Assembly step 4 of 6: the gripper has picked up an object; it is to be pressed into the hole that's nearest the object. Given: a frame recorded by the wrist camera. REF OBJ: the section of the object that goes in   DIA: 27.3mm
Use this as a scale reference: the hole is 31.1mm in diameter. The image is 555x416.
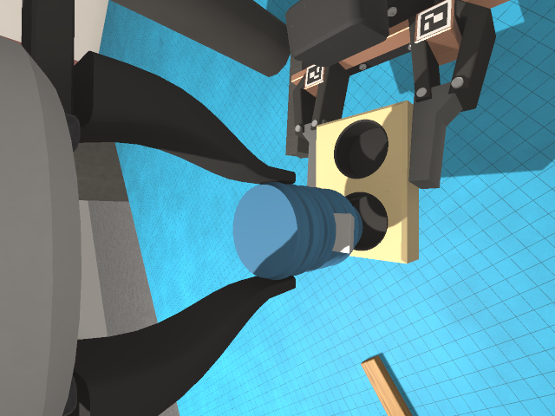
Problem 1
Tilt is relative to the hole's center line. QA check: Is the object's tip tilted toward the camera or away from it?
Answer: The tip is tilted 2° away from the camera.
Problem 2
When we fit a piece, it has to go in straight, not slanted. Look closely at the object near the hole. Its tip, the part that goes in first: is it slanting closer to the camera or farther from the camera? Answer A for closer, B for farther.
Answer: B
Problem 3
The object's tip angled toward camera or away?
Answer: away
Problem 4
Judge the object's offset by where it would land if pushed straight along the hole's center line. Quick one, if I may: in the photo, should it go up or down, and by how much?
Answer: Up, 2 mm
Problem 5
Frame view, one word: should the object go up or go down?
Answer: up
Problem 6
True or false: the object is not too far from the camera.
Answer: False
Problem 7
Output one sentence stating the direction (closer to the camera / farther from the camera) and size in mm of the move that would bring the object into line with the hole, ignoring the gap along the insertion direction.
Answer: Move it 5 mm closer to the camera.
